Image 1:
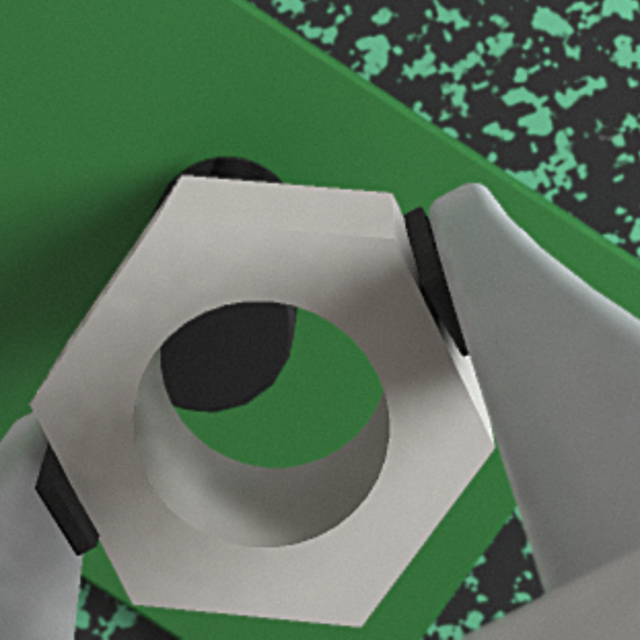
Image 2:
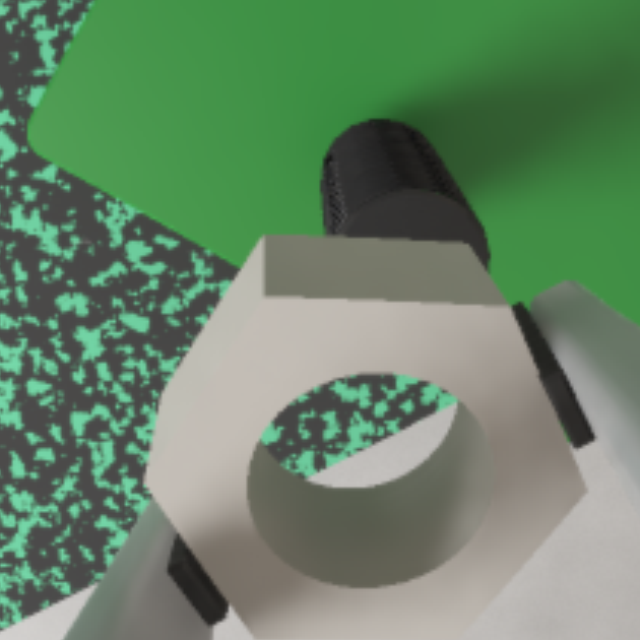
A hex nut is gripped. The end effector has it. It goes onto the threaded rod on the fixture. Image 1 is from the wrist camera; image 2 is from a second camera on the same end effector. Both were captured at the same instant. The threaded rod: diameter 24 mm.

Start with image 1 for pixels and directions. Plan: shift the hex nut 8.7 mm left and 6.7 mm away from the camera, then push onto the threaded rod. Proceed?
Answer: Yes. It's already straight, so go ahead.
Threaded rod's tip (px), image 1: (203, 325)
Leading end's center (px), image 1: (273, 359)
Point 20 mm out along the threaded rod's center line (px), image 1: (191, 374)
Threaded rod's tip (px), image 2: (411, 268)
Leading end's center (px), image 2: (354, 397)
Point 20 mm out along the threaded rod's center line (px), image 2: (428, 320)
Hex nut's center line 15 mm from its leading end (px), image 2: (366, 460)
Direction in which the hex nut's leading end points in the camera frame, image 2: [-0.07, -0.48, 0.87]
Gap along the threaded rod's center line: 30.5 mm
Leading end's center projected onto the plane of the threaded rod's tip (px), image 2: (343, 303)
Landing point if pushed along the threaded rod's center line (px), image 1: (279, 286)
